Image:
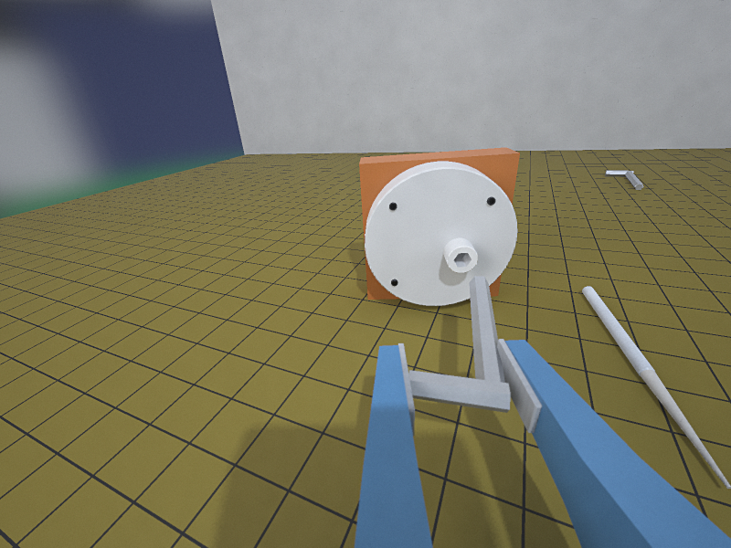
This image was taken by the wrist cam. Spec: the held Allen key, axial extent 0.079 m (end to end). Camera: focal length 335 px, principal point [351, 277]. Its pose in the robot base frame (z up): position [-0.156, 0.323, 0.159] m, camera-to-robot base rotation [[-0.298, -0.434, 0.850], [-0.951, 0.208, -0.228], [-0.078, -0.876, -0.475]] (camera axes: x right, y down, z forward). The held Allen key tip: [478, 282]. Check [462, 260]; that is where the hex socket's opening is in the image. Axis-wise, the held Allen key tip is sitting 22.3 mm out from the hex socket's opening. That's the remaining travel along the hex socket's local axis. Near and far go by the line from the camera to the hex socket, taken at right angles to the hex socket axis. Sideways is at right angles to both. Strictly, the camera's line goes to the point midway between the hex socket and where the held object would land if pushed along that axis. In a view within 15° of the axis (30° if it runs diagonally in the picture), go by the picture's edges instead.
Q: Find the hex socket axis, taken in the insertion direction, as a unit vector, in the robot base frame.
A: [0.93, -0.37, 0.00]
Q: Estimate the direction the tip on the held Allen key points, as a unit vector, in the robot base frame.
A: [0.84, -0.54, -0.01]
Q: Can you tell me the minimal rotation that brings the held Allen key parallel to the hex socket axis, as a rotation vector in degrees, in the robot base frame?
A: [0, -1, 11]
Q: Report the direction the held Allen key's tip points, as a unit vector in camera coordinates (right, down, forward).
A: [0.26, -0.47, 0.84]
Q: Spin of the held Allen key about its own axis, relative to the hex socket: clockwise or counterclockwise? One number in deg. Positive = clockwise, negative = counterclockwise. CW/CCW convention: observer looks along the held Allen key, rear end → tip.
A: 0
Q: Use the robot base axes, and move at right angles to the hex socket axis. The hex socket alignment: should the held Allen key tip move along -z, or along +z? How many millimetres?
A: +z, 2.1 mm
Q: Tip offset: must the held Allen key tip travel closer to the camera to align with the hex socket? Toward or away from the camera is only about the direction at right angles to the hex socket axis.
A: yes
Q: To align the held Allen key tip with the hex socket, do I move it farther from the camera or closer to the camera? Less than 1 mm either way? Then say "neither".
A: closer
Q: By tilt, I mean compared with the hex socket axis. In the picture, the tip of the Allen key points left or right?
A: right
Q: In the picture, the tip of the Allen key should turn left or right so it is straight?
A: left
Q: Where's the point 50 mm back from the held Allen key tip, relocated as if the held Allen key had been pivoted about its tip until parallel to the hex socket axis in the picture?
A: [513, 348]
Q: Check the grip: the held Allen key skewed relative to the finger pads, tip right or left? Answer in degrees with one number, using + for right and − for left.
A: +14
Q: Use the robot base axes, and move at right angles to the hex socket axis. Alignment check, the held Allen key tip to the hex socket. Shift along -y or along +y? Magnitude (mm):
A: +y, 3.1 mm
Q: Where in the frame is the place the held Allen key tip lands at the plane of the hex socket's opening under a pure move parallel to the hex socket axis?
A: [468, 263]
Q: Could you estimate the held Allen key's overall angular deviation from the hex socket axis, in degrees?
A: 11°
